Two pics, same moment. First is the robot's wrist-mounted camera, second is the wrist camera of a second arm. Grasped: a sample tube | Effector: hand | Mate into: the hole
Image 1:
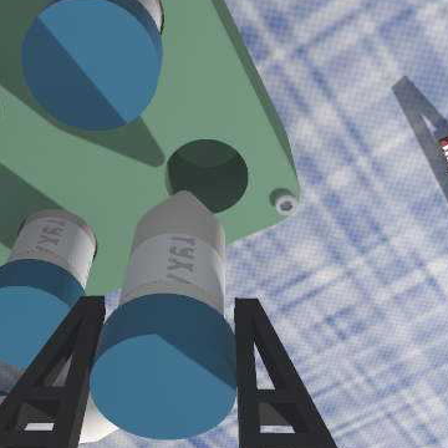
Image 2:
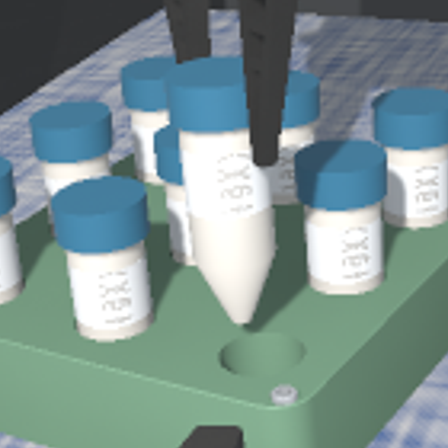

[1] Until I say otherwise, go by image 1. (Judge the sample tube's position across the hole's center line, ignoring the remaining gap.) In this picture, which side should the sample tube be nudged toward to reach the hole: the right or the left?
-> It should be nudged toward the right.

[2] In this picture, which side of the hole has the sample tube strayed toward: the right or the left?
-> It has strayed toward the left.

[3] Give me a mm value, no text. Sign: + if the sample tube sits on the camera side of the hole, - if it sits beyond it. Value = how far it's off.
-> -2.1

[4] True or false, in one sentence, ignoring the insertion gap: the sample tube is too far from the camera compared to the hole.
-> True, it is too far from the camera.
